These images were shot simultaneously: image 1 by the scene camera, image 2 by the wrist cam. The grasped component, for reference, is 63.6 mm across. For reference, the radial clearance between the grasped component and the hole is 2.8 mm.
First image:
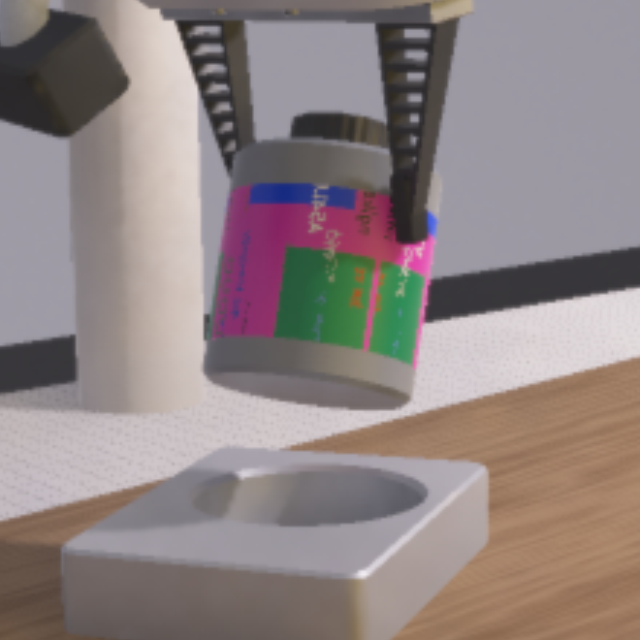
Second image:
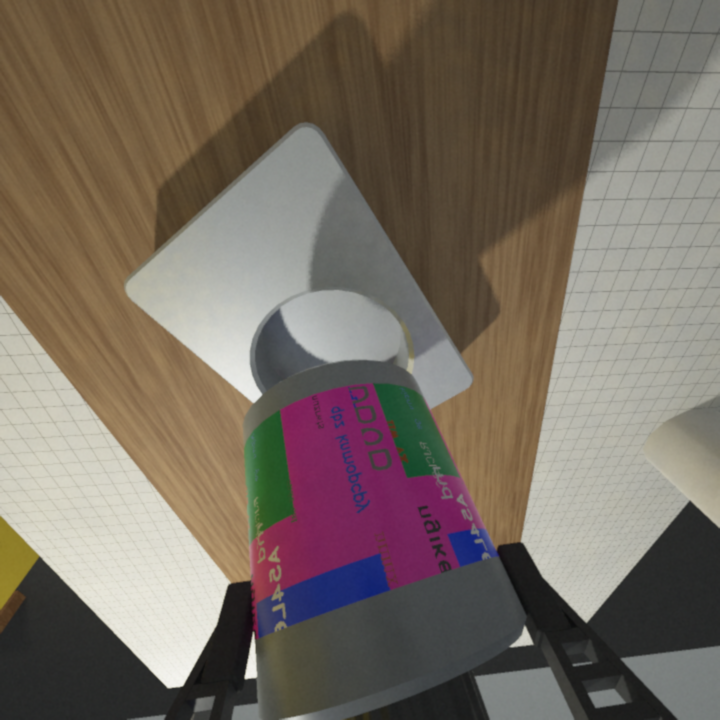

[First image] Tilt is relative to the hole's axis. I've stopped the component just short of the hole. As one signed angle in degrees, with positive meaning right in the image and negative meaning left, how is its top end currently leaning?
9°

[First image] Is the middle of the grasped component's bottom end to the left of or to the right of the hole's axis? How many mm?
0.2 mm right

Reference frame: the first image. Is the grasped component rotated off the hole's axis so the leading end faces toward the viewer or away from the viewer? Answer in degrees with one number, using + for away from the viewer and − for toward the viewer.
-20

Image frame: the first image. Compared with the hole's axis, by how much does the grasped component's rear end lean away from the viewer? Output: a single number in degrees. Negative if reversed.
+20
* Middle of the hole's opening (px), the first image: (306, 493)
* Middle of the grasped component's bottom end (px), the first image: (305, 392)
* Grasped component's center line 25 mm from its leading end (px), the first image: (317, 311)
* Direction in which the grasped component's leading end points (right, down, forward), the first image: [-0.16, 0.98, -0.08]
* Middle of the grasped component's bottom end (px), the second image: (334, 412)
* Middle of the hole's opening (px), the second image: (333, 366)
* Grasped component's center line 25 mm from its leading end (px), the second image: (351, 479)
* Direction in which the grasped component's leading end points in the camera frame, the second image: [-0.27, -0.76, 0.60]
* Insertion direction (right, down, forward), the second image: [-0.09, -0.52, 0.85]
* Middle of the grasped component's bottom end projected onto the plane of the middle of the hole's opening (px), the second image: (333, 366)
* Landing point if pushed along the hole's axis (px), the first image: (307, 493)

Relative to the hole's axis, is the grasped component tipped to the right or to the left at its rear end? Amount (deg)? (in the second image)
11° right
